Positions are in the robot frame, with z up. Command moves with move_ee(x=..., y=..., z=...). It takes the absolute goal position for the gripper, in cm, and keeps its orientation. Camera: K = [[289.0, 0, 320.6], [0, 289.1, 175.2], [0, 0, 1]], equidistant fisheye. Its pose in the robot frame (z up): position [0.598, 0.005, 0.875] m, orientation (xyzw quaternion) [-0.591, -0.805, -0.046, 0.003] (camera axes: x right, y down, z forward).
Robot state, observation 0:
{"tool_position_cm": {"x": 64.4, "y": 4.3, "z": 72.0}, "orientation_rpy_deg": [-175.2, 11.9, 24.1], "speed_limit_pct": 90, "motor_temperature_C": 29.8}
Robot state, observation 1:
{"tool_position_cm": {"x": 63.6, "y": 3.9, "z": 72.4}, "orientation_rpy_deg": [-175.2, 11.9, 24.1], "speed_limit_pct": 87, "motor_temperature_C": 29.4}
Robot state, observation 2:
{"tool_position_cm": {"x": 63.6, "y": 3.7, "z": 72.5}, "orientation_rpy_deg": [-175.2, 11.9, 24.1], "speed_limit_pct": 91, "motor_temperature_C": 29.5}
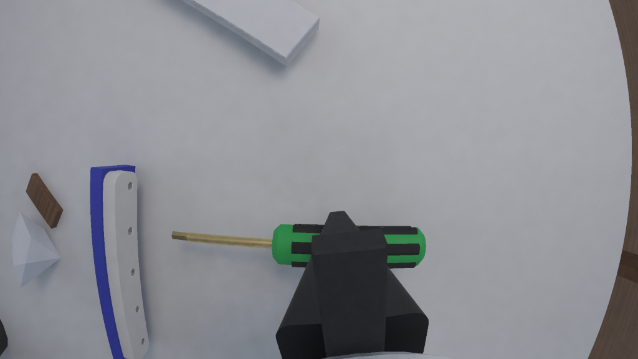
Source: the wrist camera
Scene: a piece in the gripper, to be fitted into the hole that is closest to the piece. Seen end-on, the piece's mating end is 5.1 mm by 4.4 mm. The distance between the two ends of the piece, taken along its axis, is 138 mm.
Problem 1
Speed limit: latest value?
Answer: 91%
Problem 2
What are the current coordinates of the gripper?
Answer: {"x": 63.6, "y": 3.7, "z": 72.5}
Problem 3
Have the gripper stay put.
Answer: move_ee(x=63.6, y=3.7, z=72.5)
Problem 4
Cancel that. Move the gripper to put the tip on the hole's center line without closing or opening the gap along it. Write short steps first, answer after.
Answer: Now at {"x": 63.6, "y": 3.7, "z": 72.5}
Move by {"x": 0.4, "y": 0.1, "z": -0.3}
x: 63.6 + 0.4 = 64.0
y: 3.7 + 0.1 = 3.8
z: 72.5 - 0.3 = 72.2
Answer: move_ee(x=64.0, y=3.8, z=72.2)
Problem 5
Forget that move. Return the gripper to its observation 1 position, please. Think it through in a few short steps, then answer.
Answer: Now at {"x": 63.6, "y": 3.7, "z": 72.5}
Move by {"x": 0.0, "y": 0.2, "z": -0.1}
x: 63.6 + 0.0 = 63.6
y: 3.7 + 0.2 = 3.9
z: 72.5 - 0.1 = 72.4
Answer: move_ee(x=63.6, y=3.9, z=72.4)
